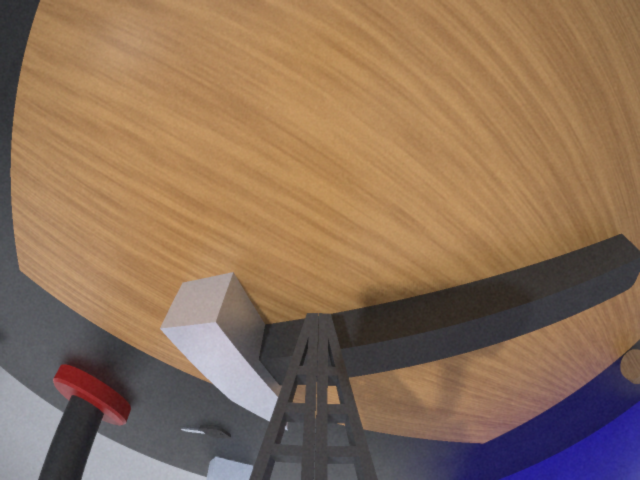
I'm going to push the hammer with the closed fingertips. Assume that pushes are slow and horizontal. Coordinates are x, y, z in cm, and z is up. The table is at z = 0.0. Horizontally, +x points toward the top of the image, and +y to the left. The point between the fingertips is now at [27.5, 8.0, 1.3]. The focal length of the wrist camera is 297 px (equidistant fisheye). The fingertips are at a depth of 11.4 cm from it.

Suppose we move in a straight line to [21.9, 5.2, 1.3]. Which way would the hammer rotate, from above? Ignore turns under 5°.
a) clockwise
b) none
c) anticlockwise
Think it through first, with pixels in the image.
The push goes from [318, 317] to [372, 383].
In the image, it goes mostly down.
The center of mass is at [267, 357].
The push's line passes right of the center of mass.
Pushing down, right of the center of mass, turns it clockwise.
Answer: a

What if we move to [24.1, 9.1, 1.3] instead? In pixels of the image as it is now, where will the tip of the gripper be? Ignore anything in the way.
[297, 362]

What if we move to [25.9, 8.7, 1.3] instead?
[304, 341]

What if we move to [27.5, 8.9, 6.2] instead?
[285, 438]

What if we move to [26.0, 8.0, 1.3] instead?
[318, 339]
